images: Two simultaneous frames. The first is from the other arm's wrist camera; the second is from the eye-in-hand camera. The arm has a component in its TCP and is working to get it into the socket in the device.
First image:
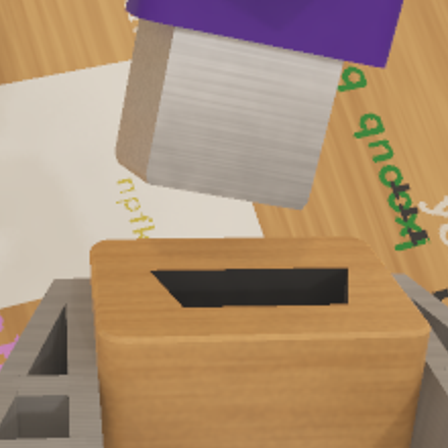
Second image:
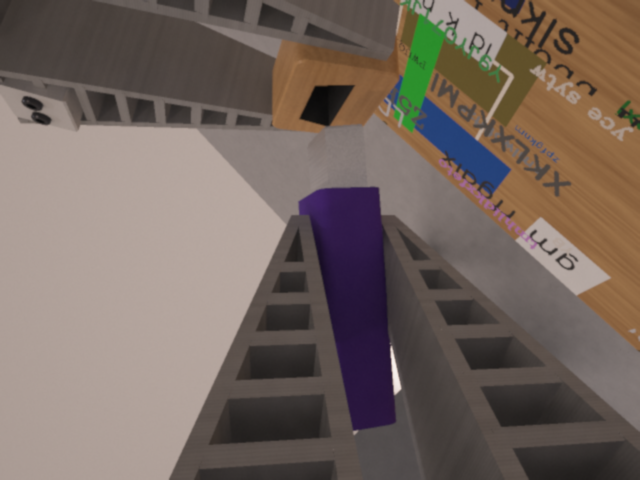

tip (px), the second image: (331, 135)
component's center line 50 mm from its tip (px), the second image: (347, 353)

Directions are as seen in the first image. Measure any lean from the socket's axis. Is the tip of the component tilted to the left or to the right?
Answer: The tip is tilted to the left.

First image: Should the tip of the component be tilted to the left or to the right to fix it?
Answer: The tip should be tilted to the right.
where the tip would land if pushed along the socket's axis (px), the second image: (330, 96)
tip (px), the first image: (218, 188)

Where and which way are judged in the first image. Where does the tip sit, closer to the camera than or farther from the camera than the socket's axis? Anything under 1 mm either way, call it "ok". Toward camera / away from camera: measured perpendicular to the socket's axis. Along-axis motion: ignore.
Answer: ok

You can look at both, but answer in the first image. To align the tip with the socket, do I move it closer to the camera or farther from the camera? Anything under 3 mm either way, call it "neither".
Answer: neither
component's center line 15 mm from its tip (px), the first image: (254, 25)

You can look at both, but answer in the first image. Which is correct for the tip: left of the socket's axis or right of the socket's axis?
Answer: left

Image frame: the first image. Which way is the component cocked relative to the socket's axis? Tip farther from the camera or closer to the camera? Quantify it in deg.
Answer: closer, 7.8 degrees

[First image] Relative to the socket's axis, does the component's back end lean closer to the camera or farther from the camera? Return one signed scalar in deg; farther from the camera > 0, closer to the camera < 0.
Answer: 7.8
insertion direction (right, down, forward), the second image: [-0.02, -0.97, 0.24]

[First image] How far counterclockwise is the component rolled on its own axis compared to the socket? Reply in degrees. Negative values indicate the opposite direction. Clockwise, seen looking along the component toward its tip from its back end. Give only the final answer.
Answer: 0.8
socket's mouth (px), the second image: (324, 105)
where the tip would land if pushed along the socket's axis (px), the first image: (212, 285)
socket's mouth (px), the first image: (257, 286)
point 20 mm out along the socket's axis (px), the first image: (273, 85)
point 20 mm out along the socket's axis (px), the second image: (325, 182)

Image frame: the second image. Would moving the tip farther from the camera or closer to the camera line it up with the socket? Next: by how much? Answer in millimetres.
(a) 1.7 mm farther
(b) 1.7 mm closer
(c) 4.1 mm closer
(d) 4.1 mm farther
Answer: d

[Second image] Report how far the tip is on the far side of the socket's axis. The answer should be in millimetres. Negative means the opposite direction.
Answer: -4.1

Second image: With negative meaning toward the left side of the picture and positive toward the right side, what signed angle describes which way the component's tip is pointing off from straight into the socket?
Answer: -2.5°

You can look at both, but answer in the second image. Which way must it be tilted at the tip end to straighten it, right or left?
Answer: right
